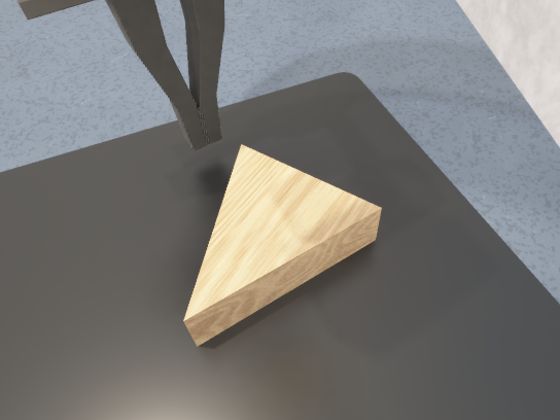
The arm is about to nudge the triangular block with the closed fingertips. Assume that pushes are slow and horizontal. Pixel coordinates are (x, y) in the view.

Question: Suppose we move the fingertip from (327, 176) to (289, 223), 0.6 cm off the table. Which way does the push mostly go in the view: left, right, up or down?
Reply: down

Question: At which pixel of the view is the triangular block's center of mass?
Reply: (274, 232)

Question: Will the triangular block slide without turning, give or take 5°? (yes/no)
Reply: yes
